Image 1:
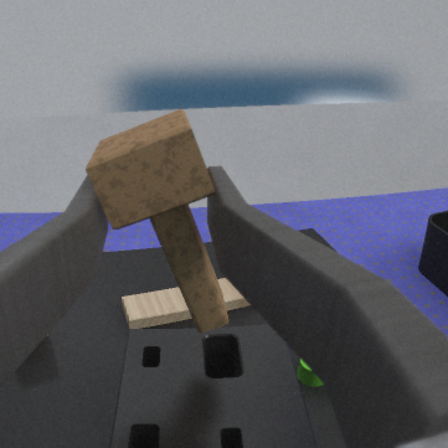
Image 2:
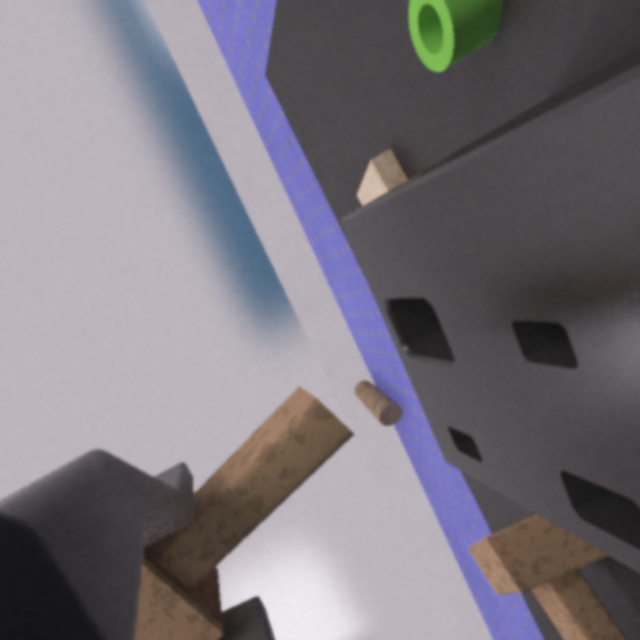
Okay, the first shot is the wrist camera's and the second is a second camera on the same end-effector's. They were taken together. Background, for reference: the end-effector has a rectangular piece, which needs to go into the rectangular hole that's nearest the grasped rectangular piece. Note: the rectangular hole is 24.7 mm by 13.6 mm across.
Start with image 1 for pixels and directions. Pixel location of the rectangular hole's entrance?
x=222, y=354
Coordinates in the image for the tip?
x=210, y=310
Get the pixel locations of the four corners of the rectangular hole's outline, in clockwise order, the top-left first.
x=203, y=335, x=236, y=334, x=243, y=375, x=206, y=377
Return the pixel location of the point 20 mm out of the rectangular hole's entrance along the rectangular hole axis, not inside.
x=225, y=315
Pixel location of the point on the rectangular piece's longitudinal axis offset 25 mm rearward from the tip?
x=187, y=254
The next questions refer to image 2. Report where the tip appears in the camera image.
x=325, y=408
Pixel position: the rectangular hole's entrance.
x=416, y=330
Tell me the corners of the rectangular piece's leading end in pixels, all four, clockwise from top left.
x=298, y=384, x=317, y=397, x=357, y=436, x=332, y=417
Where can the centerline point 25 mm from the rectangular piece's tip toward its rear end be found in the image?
x=243, y=489
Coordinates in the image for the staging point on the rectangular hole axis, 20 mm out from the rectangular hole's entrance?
x=327, y=378
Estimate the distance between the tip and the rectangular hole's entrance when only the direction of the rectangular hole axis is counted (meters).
0.0232
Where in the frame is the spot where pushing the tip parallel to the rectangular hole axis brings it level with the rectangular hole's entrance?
x=428, y=354
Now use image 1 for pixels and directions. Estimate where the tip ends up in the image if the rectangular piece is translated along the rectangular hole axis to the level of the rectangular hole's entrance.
x=208, y=357
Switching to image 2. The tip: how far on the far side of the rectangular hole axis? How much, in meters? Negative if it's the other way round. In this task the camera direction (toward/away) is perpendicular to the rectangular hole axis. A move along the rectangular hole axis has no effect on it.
0.0003
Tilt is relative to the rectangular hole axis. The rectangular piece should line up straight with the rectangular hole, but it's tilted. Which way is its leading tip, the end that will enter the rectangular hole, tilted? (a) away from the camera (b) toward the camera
b
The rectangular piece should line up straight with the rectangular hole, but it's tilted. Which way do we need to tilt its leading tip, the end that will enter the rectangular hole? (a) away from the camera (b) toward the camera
a
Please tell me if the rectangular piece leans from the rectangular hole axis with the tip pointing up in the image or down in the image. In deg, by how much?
18 degrees up
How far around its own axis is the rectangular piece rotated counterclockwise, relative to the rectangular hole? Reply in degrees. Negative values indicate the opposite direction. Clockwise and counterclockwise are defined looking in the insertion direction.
2
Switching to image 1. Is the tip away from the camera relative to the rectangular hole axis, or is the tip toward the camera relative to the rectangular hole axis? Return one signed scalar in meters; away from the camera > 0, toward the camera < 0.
-0.0017
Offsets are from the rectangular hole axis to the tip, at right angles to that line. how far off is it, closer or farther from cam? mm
closer, 1.7 mm
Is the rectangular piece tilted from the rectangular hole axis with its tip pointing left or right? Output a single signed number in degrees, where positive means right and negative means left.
19
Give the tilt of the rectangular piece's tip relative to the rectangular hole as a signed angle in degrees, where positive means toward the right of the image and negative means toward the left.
+19°
